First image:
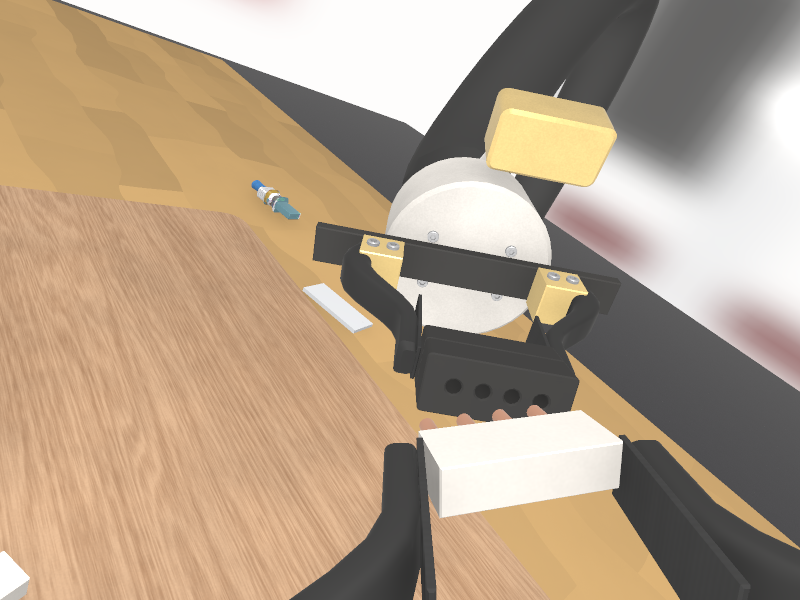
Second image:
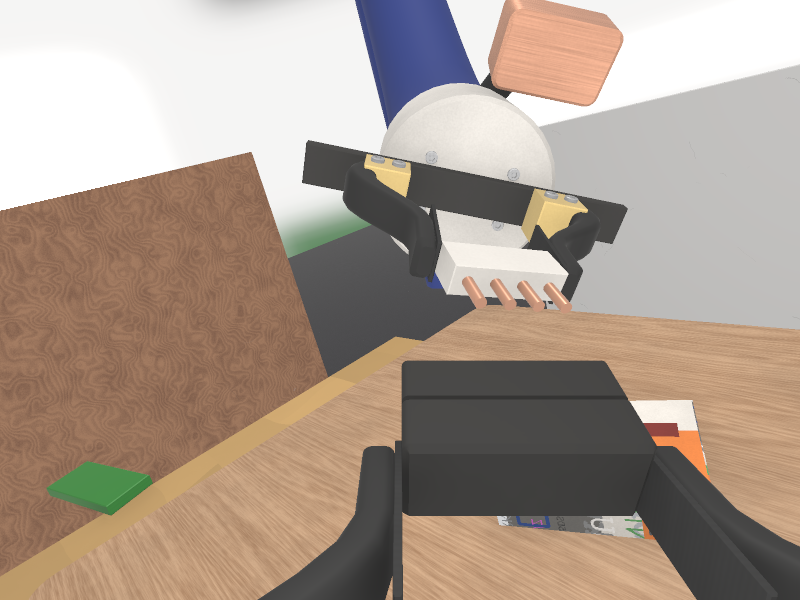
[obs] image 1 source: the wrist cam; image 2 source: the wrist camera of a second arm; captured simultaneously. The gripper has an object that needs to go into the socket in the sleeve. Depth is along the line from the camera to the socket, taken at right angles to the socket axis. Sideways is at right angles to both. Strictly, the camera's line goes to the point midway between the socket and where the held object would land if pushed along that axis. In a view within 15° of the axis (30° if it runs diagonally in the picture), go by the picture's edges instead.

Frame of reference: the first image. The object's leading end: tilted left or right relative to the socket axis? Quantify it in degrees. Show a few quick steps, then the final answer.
Leading end at [481, 418]
20 mm back along its center line: [525, 468]
If it were straight, that would be at [499, 476]
The difference has a component of 26.7 px right
At about 5.82 px/mm, that's 26.7 / 5.82 = 4.6 mm
Its back end leans asin(4.6 / 20) = 13° that way, so its leading end points left
Answer: left, 13°

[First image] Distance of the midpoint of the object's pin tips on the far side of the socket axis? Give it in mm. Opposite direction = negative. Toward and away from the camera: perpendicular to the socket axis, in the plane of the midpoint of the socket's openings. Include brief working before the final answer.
The first image: leading end at [481, 418], socket at [497, 395]
The second image: leading end at [524, 306], socket at [500, 393]
Let g be the gap along the axis, d the offset away from the first image's camera, and s the offset to the right in the first image
s ≈ -5.5 mm
In the first image it looks 3.2 mm out along the axis: 0.48 g + 0.88 d + 0.04 s = 3.2
In the second image it looks 19.1 mm out along the axis: 0.65 g - 0.49 d + 0.57 s = 19.1
Solving: g = 26.3 mm, d = -10.5 mm
Answer: -10.5

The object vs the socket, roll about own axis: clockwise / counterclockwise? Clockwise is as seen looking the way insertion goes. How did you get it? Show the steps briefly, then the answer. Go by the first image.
Across its leading end, its midline runs from [420, 425] to [539, 410]
Matched to the socket, that would run from [421, 413] to [537, 422]
So it's rolled about 11° counterclockwise
Answer: counterclockwise

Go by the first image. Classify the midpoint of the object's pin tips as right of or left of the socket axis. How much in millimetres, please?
left, 5.5 mm

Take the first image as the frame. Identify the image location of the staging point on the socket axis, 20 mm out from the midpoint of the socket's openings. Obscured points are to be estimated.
[514, 434]

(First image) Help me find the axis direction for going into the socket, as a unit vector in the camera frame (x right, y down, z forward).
[0.00, -0.27, 0.96]

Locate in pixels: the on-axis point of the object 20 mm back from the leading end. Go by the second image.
[495, 265]

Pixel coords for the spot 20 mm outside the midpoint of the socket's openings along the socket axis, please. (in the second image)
[485, 339]

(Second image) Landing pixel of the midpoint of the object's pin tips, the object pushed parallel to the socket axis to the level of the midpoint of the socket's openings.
[553, 369]

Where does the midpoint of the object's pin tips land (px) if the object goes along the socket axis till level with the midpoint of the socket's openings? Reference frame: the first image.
[465, 368]

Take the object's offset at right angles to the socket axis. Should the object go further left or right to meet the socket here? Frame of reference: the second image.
left

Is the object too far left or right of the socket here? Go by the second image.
right
